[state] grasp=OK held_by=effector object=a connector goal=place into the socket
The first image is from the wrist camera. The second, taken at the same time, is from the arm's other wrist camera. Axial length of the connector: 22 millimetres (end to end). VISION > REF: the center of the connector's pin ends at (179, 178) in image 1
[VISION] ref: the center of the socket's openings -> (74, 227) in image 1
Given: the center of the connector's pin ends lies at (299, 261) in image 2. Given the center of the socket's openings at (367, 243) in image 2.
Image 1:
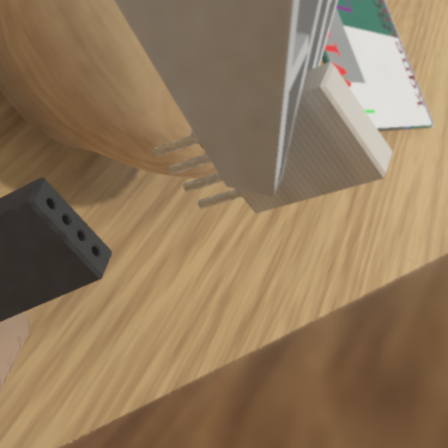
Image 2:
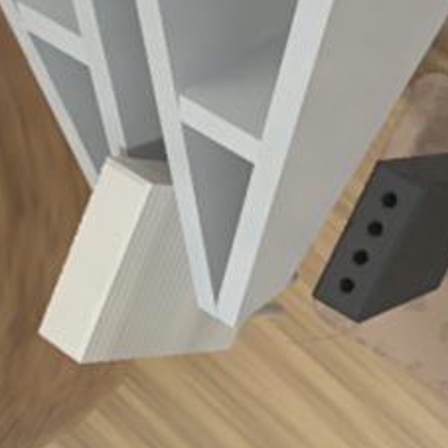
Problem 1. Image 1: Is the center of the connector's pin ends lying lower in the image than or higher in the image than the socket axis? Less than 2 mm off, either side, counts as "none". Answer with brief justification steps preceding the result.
Tip at (179, 178), socket at (74, 227)
Gap along the axis ≈ 14.7 mm
Pushed straight in, it lands at (74, 227)
Its miss has a component of 0.1 px down in the image
Scale that way ≈ 9.14 px/mm
Offset = 0.1 / 9.14 = 0.0 mm
So: none
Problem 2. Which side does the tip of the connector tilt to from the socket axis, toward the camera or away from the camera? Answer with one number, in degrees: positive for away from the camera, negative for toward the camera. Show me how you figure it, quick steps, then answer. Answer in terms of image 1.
If it were straight, the connector would be seen about 60° from end-on
It's seen about 49° from end-on
Its rear end leans 60 - 49 = 11° toward the camera, so its tip points away from the camera
So: 11
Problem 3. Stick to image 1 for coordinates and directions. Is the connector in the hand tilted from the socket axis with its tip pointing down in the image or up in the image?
Up
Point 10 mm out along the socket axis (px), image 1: (144, 194)
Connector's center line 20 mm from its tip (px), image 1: (339, 127)
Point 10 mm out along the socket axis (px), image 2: (323, 255)
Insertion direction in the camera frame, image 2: [0.39, -0.17, 0.91]
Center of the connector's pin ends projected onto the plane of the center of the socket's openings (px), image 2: (366, 242)
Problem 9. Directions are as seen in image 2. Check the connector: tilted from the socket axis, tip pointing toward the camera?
Yes
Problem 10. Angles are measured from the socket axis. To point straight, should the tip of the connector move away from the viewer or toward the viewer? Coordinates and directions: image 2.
away
